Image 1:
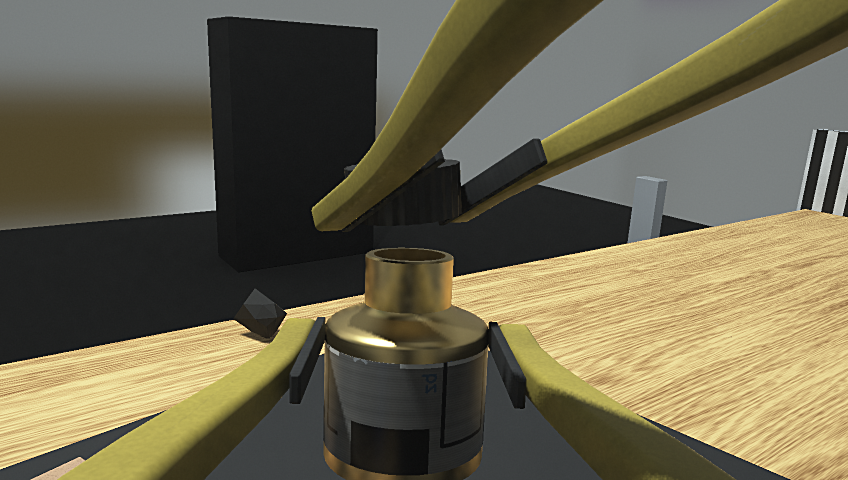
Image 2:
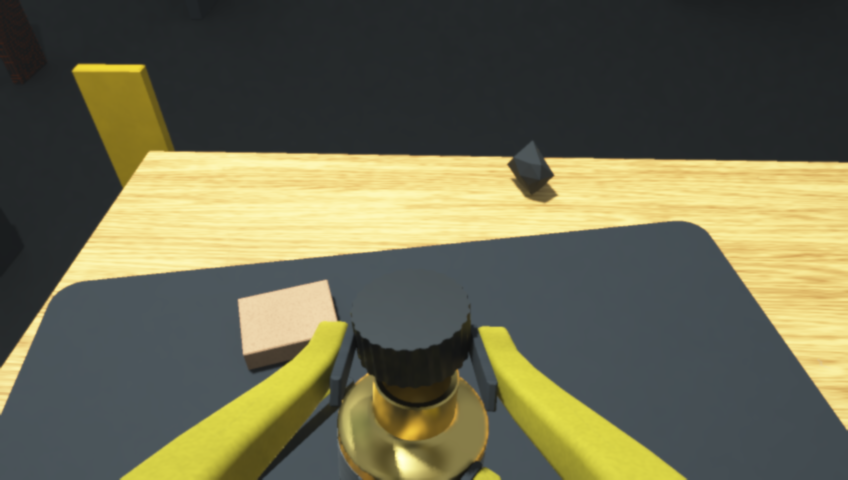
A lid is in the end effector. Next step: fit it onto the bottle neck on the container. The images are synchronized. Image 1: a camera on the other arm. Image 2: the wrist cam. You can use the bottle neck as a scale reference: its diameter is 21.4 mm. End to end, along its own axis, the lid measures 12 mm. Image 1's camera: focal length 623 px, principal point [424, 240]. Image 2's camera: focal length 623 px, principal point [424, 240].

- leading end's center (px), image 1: [405, 214]
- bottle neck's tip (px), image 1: [409, 254]
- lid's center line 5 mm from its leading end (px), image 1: [403, 194]
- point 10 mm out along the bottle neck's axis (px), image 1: [411, 213]
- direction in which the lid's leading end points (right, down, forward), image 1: [0.05, 0.97, 0.22]
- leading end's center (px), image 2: [414, 343]
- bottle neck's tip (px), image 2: [416, 374]
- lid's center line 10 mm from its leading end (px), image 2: [410, 312]
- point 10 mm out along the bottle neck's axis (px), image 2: [418, 345]
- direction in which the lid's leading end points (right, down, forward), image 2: [0.06, 0.80, 0.59]
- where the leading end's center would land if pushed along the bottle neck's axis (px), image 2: [412, 370]
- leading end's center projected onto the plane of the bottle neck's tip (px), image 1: [403, 254]
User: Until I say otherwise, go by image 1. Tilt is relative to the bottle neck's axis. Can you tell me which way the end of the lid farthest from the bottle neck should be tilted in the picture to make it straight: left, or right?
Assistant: Right
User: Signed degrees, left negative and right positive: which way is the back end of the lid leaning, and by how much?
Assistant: -5°
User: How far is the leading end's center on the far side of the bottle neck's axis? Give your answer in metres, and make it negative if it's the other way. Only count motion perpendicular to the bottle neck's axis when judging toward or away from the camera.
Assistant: 0.0002
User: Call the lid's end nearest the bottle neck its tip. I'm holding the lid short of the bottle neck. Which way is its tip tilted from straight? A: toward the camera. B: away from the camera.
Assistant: B
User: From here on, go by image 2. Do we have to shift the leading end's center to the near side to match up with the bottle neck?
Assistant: yes
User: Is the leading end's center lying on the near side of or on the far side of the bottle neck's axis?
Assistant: far side
